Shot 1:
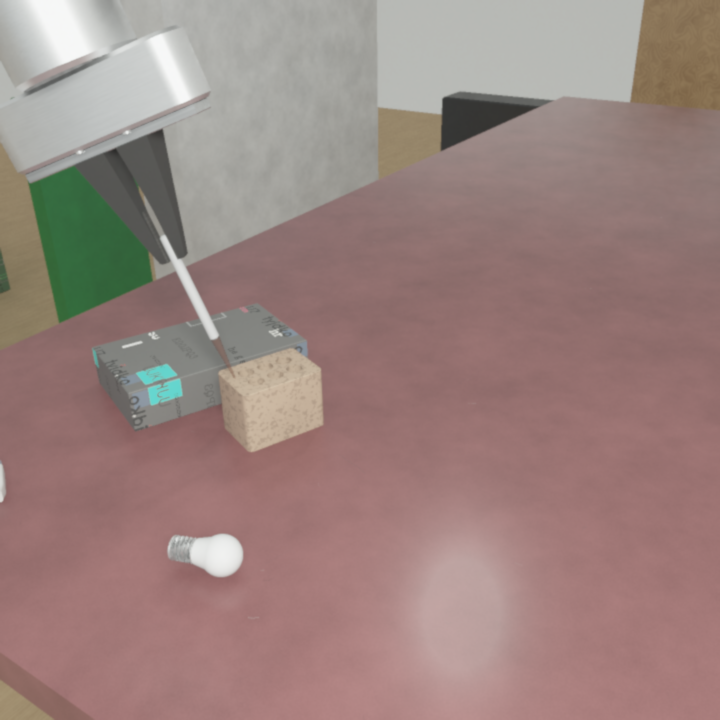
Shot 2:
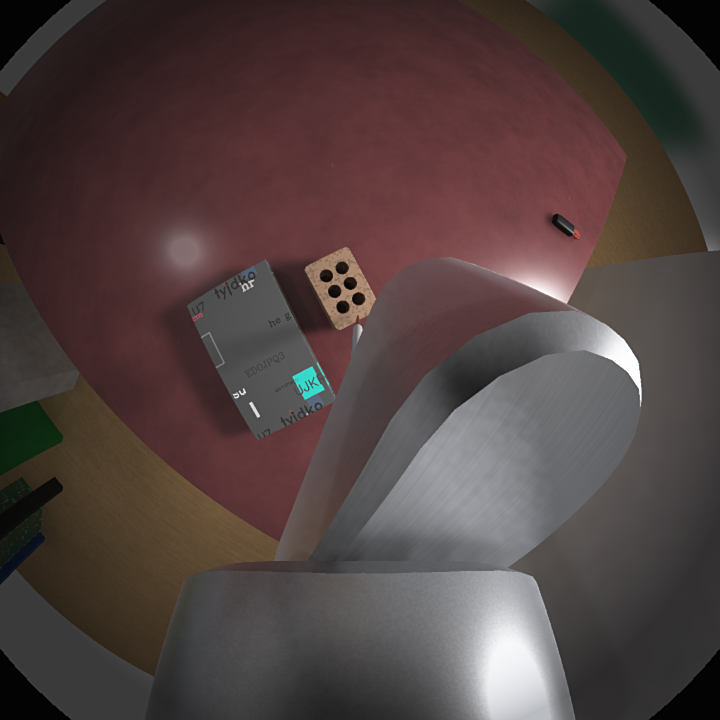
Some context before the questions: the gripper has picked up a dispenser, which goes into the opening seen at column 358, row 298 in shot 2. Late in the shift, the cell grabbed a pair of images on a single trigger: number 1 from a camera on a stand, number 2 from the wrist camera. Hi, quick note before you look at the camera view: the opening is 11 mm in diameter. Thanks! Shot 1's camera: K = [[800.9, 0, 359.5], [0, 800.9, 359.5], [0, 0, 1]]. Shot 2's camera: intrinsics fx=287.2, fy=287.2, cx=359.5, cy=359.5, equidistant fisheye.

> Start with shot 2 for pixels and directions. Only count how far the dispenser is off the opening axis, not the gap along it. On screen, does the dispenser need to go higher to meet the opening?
Yes

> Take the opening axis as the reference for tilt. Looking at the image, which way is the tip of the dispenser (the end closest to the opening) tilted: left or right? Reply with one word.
right

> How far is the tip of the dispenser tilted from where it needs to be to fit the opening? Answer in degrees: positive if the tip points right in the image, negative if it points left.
+8°

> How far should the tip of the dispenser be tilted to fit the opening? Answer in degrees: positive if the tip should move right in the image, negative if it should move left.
-8°

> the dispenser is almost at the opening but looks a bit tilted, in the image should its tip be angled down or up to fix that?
its tip should be angled down.

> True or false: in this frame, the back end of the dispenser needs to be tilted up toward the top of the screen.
True

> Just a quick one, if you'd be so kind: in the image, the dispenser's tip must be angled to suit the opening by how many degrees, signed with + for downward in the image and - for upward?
+20°
